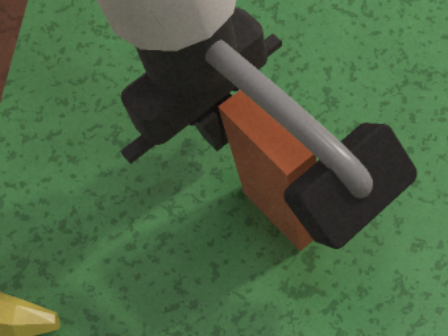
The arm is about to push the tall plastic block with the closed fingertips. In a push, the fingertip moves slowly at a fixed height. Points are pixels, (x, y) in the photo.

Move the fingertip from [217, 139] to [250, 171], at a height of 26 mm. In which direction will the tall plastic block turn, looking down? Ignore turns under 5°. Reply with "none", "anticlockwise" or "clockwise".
none
